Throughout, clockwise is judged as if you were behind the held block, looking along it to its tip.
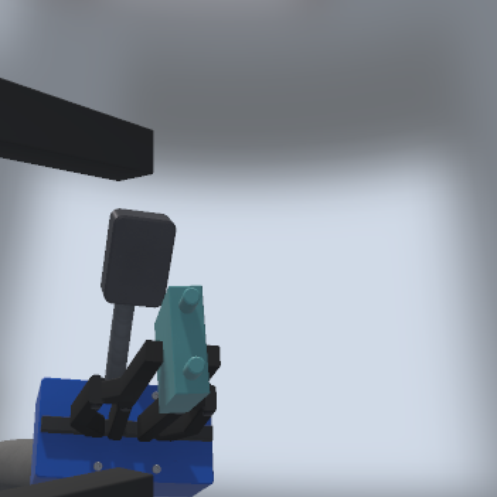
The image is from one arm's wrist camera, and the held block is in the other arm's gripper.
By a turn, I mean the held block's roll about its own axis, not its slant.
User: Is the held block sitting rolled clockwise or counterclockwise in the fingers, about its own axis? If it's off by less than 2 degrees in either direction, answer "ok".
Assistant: clockwise
